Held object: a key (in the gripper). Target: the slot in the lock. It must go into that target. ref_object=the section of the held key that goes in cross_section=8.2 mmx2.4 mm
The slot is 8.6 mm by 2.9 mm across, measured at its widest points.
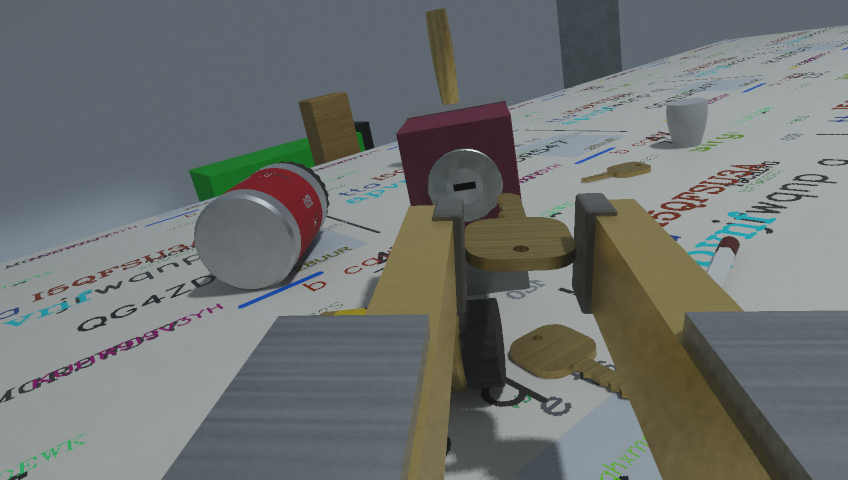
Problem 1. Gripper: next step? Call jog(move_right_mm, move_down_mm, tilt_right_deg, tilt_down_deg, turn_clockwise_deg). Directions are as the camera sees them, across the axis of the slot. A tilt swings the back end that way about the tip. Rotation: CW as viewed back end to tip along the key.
jog(-13.9, 4.5, -1, -2, -7)
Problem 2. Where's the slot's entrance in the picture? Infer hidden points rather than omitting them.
[464, 186]
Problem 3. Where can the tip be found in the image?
[505, 196]
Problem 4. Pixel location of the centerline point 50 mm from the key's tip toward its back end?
[522, 261]
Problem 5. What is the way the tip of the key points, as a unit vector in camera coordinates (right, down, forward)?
[0.06, -0.39, 0.92]
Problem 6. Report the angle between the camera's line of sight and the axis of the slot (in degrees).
15°
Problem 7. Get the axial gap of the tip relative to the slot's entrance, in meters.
0.0275 m
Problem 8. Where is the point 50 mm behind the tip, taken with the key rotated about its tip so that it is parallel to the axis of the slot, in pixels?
[517, 255]
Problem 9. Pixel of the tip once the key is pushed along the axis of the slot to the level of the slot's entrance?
[501, 175]
